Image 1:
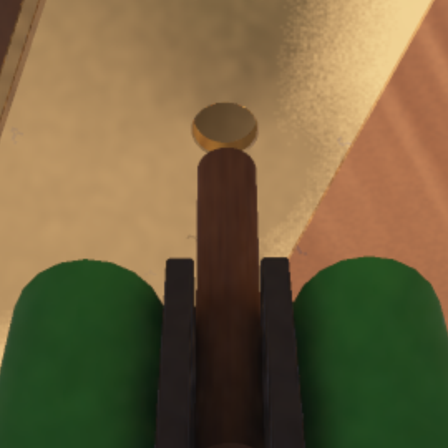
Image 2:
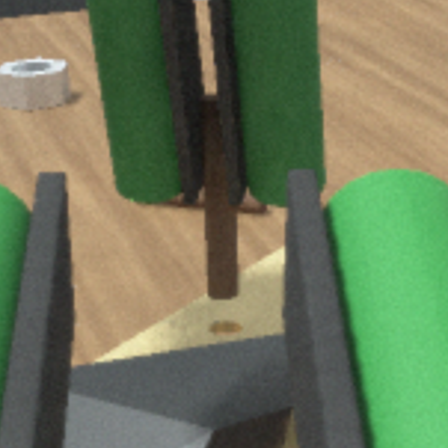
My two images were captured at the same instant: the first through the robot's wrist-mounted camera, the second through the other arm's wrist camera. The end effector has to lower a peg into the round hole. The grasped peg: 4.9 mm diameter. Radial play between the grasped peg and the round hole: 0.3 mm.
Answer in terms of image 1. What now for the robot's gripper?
It's lined up and straight, so slide it straight in.
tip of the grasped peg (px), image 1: [226, 170]
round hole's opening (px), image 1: [225, 130]
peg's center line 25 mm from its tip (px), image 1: [229, 395]
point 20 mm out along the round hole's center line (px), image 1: [227, 289]
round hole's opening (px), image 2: [225, 327]
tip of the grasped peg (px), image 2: [223, 294]
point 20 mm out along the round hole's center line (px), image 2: [220, 208]
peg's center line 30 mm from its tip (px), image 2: [216, 106]
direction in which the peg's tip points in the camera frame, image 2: [0.04, 0.92, 0.40]
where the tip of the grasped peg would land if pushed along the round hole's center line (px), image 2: [224, 328]
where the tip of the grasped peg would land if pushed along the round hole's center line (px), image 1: [226, 127]
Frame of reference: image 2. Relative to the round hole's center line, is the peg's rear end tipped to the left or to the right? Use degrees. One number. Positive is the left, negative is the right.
0
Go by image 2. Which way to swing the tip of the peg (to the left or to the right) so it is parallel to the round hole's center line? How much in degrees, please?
0°
